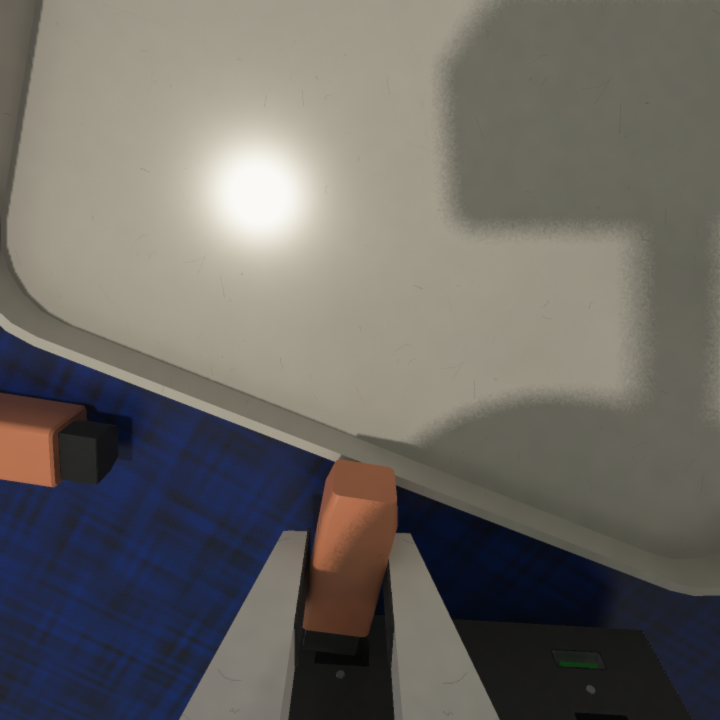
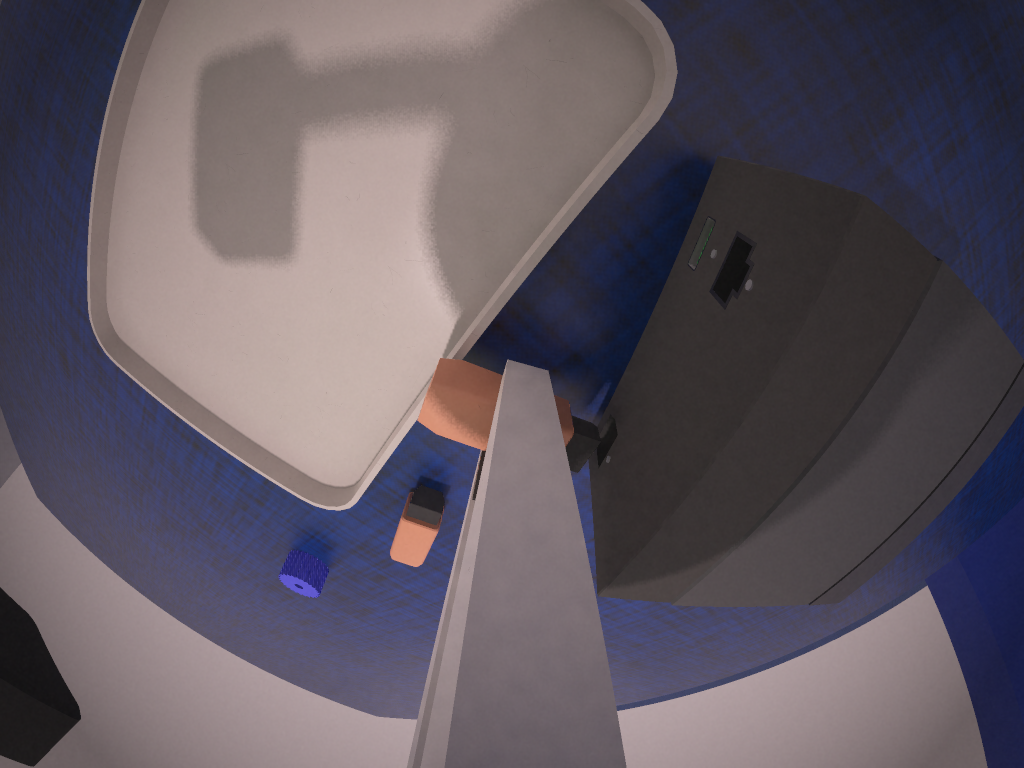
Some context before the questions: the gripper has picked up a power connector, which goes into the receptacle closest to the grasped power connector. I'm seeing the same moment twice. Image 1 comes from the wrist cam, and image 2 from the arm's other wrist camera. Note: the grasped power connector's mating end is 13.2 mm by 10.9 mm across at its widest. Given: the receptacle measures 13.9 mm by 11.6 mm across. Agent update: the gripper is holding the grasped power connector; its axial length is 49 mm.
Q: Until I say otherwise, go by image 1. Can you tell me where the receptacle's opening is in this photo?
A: (343,645)
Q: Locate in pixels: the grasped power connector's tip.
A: (329,634)
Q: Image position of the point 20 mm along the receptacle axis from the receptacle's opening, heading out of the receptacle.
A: (344,585)
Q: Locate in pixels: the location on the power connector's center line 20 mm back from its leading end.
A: (343,576)
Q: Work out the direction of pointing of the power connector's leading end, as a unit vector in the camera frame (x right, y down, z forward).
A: [-0.19, 0.90, 0.39]
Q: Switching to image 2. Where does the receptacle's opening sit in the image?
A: (606,438)
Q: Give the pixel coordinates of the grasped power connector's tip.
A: (587,445)
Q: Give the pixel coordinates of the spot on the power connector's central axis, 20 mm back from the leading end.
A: (525,424)
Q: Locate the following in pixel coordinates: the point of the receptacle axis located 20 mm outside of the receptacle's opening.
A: (541,422)
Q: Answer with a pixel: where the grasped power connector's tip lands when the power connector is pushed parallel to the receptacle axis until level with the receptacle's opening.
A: (601,449)
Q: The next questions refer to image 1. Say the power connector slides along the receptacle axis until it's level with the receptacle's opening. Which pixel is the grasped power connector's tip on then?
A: (329,647)
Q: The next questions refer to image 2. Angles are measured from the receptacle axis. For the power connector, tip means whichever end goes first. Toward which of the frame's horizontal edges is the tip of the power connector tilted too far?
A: Toward the bottom edge
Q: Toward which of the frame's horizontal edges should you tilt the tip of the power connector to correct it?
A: Toward the top edge
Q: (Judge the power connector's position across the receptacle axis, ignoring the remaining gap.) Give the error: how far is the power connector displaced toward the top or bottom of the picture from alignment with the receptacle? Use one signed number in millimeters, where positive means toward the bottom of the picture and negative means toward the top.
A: +3.2 mm
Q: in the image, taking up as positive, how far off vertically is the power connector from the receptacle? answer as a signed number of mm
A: -3.2 mm
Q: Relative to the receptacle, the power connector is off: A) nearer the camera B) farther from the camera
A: B
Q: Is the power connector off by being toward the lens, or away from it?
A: Away from the lens, 1.6 mm.
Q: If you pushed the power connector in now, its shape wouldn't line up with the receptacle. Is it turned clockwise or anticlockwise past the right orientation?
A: It's turned anticlockwise past it.
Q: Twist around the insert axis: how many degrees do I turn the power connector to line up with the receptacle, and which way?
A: 3°, clockwise
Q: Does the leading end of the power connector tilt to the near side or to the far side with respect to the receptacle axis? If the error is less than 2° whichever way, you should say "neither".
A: far side
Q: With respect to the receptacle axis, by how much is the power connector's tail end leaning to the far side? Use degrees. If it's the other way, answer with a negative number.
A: -8
